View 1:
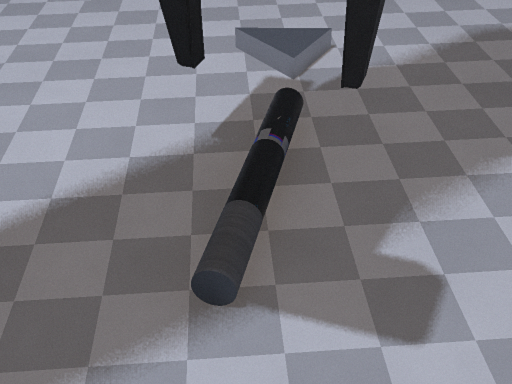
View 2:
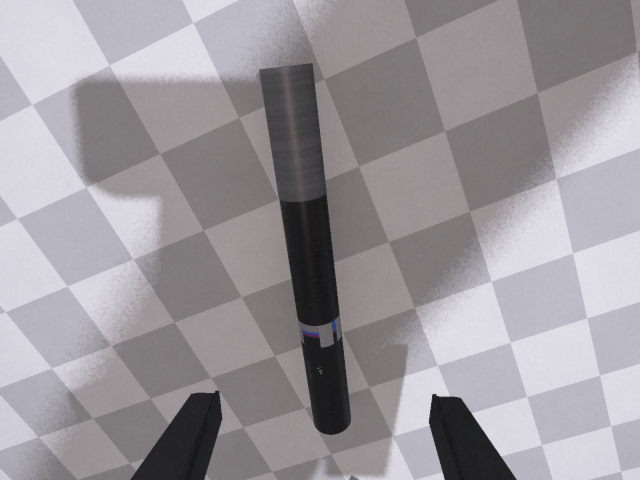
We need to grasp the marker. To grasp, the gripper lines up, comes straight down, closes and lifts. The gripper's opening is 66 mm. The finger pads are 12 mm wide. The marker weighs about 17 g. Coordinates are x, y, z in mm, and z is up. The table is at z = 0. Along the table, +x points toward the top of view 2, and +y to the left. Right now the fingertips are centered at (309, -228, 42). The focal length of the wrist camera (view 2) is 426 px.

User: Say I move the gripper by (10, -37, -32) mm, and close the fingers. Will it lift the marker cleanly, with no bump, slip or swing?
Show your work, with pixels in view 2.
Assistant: Open fingertips: (335, 322) and (512, 325)
Their height above the table: 10 mm
Way in: a finger hits the marker at (320, 343).
Answer: No.
